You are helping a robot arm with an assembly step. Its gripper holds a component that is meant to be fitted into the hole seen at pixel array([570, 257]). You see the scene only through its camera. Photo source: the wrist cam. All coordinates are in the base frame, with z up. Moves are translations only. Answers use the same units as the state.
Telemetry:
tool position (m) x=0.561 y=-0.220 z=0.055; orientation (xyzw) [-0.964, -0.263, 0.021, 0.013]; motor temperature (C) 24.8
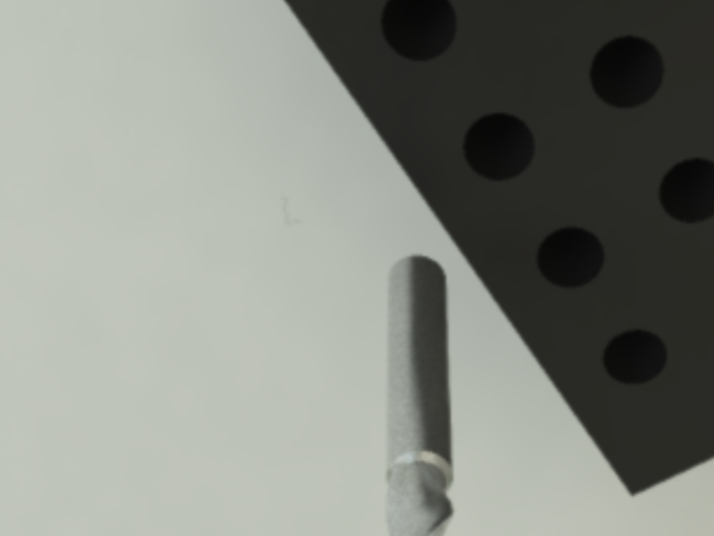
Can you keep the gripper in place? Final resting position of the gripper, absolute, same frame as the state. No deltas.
x=0.561 y=-0.220 z=0.055
